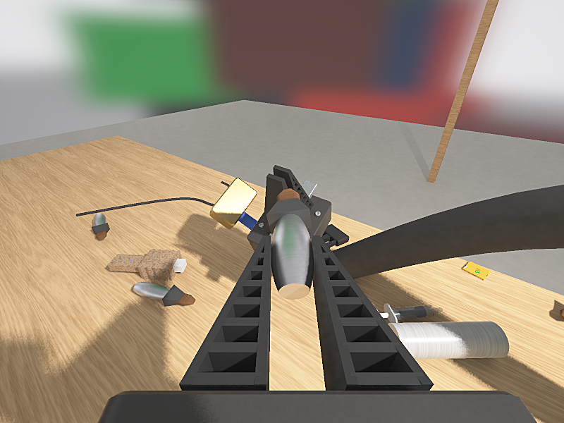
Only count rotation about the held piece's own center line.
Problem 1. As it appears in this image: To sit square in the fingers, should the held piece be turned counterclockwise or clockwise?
Clockwise

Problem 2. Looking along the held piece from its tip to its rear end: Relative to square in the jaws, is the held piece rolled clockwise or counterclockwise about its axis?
Clockwise

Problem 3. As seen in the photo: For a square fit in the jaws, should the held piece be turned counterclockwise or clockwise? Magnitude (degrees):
Clockwise, 10 deg
